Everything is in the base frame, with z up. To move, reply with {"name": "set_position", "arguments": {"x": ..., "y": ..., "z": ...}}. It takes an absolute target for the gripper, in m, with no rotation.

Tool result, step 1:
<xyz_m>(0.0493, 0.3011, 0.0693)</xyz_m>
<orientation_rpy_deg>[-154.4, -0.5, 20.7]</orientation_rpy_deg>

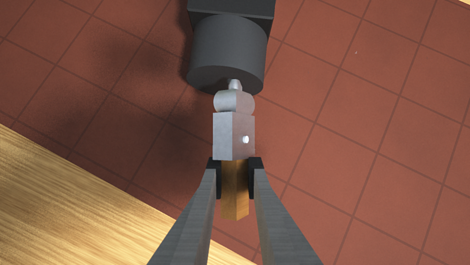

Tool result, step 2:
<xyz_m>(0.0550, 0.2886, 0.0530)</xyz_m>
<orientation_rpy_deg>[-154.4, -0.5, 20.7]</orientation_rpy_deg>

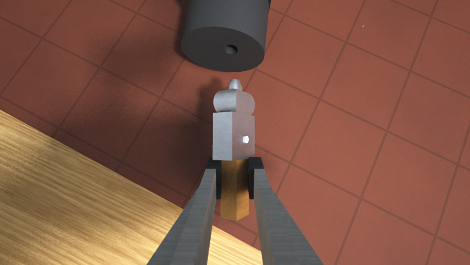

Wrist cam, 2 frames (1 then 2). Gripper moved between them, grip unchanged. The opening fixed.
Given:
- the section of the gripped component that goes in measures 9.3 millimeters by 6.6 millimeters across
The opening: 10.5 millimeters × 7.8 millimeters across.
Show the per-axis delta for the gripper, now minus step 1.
(0.0057, -0.0125, -0.0163)
